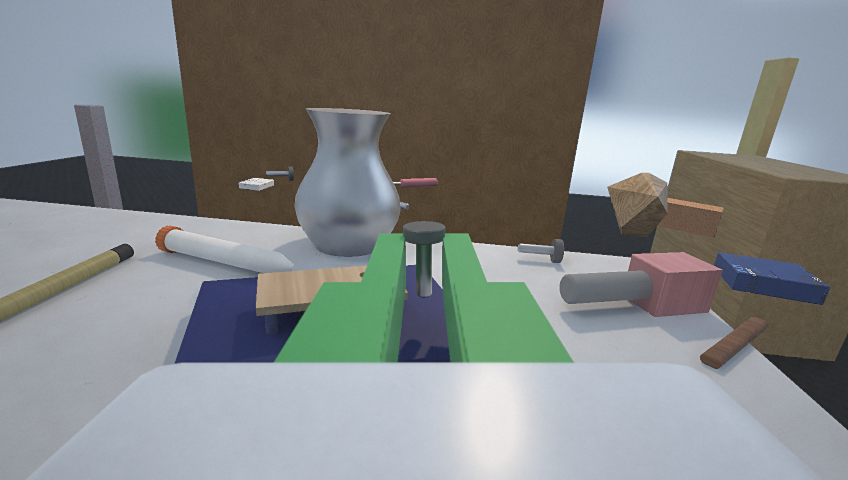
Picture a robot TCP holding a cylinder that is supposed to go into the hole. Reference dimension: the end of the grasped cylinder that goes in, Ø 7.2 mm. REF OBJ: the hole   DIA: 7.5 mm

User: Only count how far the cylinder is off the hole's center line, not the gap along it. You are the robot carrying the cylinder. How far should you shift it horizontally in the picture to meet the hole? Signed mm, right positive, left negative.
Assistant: -28.1 mm
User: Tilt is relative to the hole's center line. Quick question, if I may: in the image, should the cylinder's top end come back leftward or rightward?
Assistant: It should come back 3° rightward.
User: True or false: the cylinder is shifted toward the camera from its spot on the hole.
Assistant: True
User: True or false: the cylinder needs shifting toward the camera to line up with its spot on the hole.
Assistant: False
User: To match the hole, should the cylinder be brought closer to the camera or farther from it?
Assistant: Farther
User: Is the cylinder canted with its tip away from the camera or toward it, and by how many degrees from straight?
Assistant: Tip toward the camera, 4°
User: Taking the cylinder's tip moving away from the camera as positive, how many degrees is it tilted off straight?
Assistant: -4°
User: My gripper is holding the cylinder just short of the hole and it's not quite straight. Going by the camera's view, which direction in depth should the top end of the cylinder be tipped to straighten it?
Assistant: Toward the camera
